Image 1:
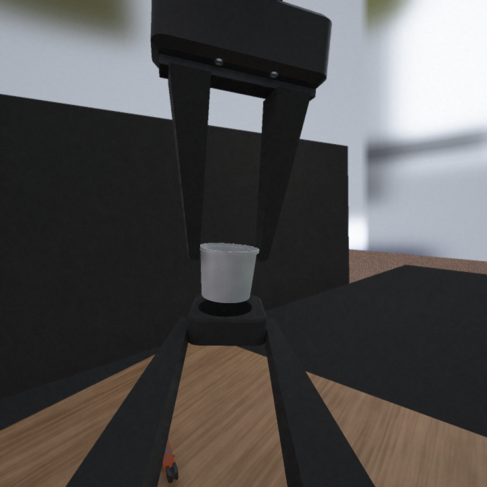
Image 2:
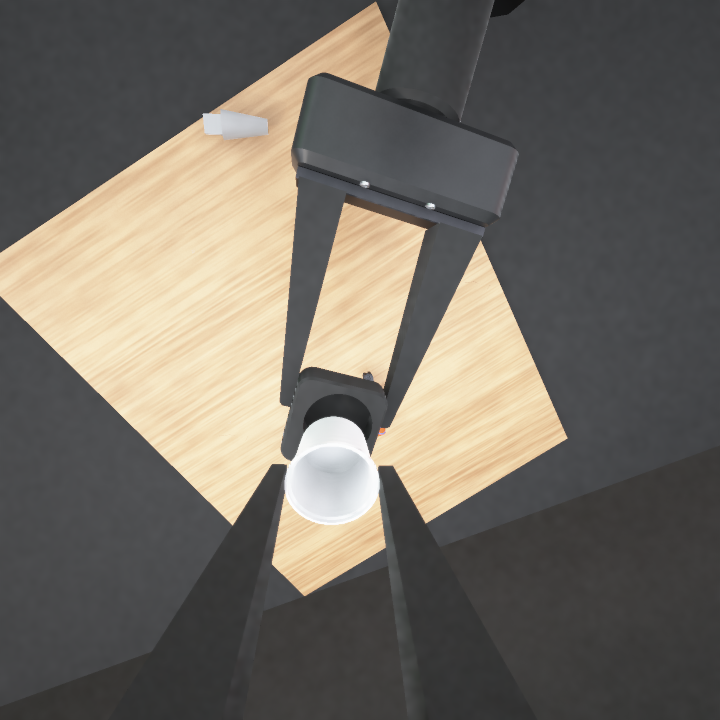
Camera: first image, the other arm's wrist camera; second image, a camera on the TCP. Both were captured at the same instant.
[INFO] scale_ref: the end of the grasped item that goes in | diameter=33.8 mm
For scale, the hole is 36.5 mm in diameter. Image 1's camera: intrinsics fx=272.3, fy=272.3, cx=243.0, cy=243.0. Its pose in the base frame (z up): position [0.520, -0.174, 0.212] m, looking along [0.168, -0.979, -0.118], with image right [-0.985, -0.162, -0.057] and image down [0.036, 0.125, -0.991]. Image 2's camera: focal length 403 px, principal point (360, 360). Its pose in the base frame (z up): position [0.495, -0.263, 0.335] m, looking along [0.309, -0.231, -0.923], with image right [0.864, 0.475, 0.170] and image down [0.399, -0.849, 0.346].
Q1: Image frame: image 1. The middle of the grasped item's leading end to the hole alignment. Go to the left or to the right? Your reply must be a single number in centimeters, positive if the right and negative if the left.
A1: -0.01
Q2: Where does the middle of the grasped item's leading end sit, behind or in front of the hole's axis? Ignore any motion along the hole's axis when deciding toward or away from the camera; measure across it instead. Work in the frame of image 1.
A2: Behind
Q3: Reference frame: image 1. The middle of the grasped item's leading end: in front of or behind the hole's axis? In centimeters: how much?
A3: 0.95 cm behind
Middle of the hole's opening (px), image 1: (225, 306)
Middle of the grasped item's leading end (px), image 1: (225, 294)
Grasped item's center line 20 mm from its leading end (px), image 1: (227, 267)
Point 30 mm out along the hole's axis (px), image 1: (226, 262)
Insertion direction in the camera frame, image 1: [-0.03, 0.99, 0.12]
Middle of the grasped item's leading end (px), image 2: (333, 445)
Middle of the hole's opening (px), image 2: (337, 425)
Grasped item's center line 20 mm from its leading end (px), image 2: (332, 467)
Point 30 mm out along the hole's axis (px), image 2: (340, 457)
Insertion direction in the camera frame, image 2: [-0.09, -0.32, 0.94]
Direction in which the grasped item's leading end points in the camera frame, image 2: [-0.05, -0.31, 0.95]
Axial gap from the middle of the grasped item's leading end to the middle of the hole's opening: 0.50 cm
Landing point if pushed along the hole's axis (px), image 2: (333, 441)
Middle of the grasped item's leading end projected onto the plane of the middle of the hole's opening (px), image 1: (225, 301)
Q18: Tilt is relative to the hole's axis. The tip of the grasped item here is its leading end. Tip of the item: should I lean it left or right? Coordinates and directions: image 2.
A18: Left.
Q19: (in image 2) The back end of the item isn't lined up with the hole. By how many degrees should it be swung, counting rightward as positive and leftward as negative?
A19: +2°
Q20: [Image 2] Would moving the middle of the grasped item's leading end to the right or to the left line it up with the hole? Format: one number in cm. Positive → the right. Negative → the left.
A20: 0.30
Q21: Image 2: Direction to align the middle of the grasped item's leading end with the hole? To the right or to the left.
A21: Right
